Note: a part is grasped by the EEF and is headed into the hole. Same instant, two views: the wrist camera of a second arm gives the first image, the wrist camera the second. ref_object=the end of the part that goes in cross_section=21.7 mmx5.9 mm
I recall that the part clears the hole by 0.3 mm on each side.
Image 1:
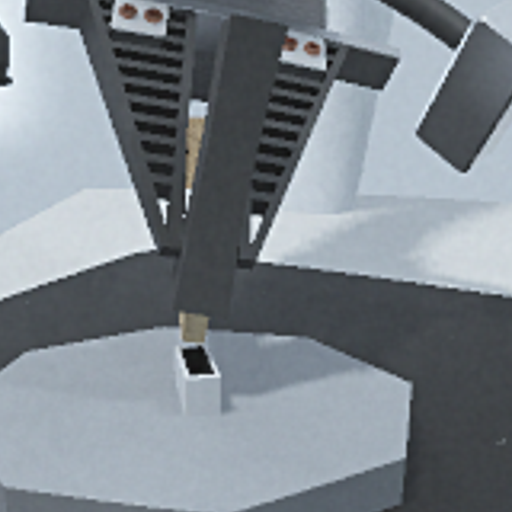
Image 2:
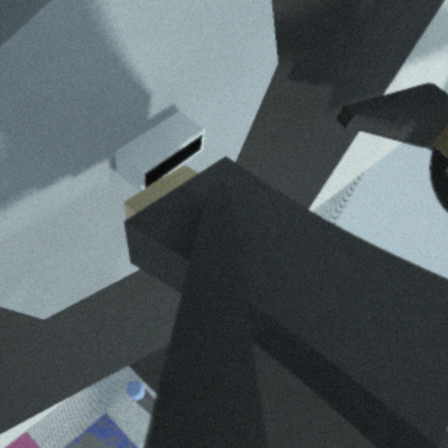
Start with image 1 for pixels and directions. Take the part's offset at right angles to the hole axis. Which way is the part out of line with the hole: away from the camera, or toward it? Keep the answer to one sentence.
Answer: It is out of line away from the camera.
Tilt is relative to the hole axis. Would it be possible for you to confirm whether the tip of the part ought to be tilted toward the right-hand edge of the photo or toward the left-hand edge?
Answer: It ought to be tilted toward the right-hand edge.
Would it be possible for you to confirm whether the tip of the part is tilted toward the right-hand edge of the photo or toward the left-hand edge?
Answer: It is tilted toward the left-hand edge.
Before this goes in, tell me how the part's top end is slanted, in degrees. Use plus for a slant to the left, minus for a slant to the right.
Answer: -10.7°
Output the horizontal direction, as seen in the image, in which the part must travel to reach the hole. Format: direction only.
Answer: right
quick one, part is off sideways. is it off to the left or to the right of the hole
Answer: to the left
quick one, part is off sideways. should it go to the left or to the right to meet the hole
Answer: to the right
